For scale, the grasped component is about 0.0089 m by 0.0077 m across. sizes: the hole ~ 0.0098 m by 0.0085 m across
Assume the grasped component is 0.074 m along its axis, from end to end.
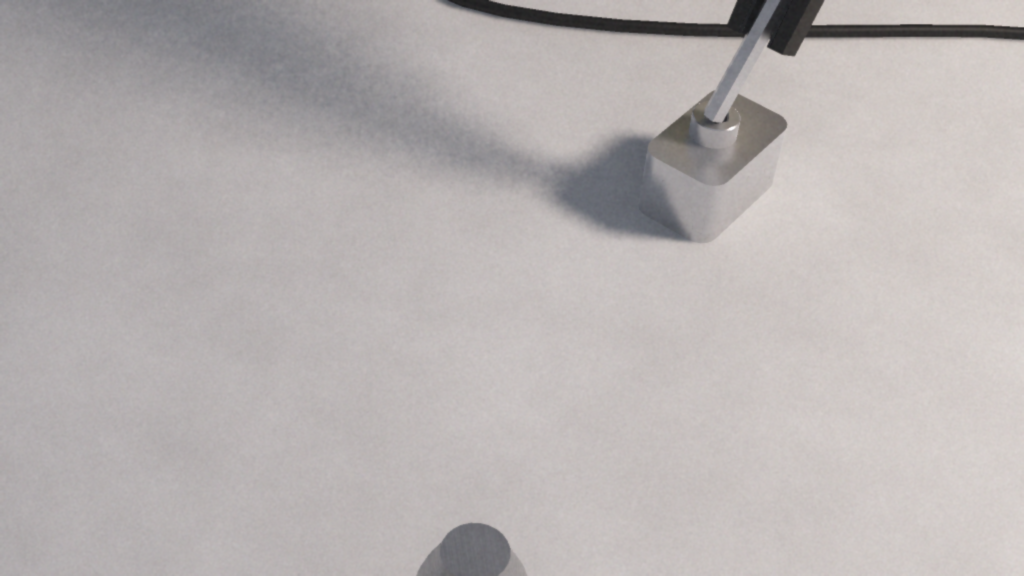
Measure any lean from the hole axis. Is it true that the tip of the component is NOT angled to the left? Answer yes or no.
no
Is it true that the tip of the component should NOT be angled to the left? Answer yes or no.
yes
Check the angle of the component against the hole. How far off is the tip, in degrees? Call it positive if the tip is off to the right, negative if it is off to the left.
-16°
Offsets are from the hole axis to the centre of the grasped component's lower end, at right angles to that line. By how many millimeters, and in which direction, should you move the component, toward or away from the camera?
4 mm away from the camera
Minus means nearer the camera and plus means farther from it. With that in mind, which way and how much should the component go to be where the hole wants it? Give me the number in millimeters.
+4 mm
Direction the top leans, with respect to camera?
Away from the camera.
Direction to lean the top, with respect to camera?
Toward the camera.
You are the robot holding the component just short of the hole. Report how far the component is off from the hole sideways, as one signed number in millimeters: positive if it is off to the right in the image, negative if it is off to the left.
-1 mm
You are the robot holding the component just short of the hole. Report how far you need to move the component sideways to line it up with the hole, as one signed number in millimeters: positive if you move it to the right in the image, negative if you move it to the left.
+1 mm
